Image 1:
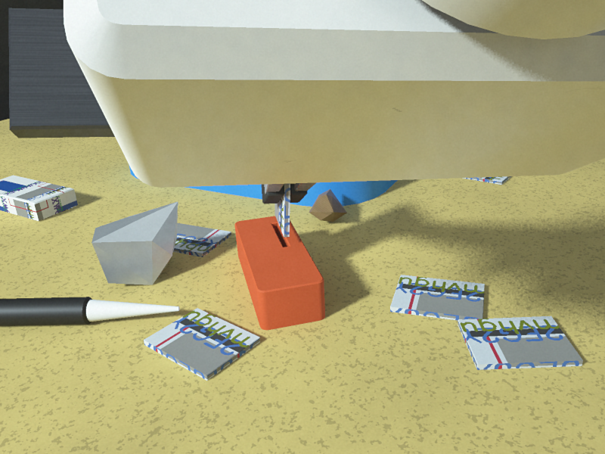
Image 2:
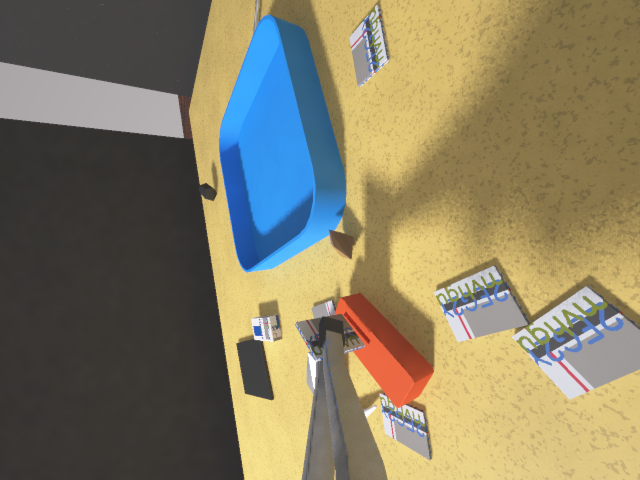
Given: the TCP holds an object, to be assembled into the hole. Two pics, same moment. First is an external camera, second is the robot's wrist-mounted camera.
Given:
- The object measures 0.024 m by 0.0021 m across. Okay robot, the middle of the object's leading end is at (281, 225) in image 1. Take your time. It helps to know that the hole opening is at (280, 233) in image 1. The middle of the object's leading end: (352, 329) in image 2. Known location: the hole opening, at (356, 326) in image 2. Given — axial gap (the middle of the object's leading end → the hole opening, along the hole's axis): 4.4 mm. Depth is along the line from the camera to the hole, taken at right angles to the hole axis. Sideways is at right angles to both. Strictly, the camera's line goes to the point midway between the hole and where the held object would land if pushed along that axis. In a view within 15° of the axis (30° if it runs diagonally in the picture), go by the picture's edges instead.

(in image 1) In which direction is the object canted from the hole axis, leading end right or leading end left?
left
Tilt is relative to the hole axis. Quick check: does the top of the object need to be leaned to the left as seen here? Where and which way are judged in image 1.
Yes.
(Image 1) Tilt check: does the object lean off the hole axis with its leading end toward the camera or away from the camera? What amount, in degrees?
toward, 2 deg
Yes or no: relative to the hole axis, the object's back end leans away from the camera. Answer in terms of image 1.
yes
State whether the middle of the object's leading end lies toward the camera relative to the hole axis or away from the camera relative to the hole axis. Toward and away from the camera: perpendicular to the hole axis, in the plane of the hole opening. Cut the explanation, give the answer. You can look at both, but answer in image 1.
toward
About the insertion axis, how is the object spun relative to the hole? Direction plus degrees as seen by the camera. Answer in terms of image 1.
CW 3°
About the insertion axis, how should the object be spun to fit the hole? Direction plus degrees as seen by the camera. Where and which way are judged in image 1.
CCW 3°
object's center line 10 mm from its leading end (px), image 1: (282, 202)
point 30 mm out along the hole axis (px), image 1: (274, 164)
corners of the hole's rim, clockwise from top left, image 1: (271, 223), (277, 222), (289, 245), (283, 246)
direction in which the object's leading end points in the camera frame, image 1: [-0.03, 0.92, 0.39]
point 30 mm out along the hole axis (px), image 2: (312, 340)
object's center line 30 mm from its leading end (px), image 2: (308, 340)
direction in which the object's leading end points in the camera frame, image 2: [0.82, 0.01, 0.58]
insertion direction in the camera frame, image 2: [0.83, -0.07, 0.55]
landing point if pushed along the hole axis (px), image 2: (358, 328)
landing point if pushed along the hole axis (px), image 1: (282, 235)
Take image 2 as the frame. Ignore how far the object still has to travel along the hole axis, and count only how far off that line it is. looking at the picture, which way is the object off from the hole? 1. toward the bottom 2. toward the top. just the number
1
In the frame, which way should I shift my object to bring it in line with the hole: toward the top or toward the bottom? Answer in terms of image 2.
top
